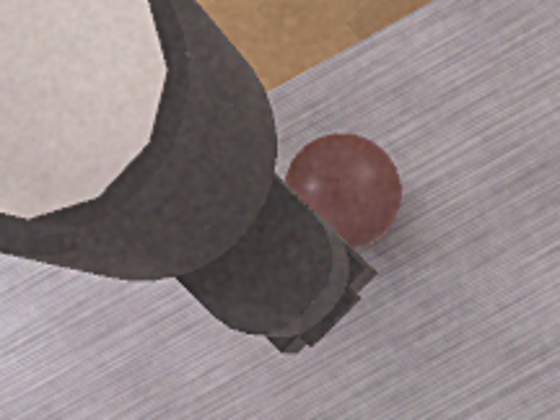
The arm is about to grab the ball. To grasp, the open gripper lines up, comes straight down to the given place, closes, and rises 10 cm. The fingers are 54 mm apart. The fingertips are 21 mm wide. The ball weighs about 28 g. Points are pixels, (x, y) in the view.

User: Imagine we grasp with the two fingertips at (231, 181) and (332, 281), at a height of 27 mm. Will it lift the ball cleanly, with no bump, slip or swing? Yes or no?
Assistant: No
